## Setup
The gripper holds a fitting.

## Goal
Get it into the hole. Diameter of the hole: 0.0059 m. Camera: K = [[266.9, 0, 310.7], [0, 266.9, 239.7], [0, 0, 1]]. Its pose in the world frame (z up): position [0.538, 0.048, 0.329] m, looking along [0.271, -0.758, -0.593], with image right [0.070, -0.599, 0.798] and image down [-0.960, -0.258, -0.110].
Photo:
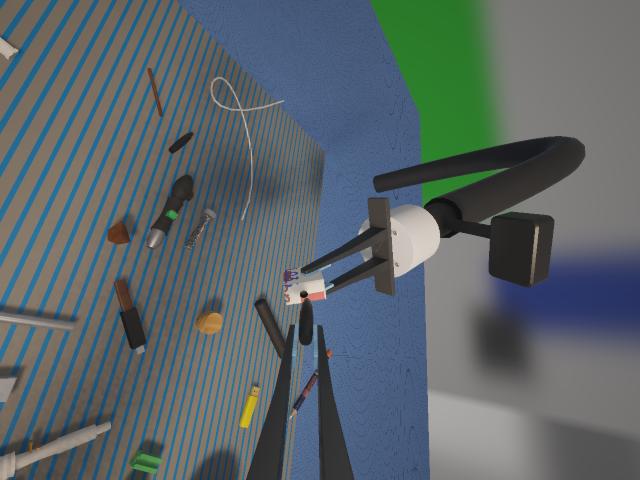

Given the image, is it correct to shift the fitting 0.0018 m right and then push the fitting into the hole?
Not yet. That move goes the wrong way. Tilt the fitting's back end 5 degrees right and 2 degrees toward the camera, pivoting on its leading end. Move the fitting 0.0018 m left. Then guide it straight in.
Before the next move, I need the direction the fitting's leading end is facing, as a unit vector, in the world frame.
[0.55, -0.65, -0.53]
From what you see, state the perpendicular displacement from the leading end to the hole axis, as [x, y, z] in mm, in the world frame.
[-0.6, 0.9, -1.4]
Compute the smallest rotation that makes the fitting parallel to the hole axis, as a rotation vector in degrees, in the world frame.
[4, 4, -1]
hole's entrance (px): x=303, y=294
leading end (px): x=307, y=300
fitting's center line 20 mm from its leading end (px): x=306, y=316
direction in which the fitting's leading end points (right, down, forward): [0.00, -0.30, 0.95]
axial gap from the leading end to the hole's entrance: 0.0114 m
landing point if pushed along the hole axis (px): x=306, y=293
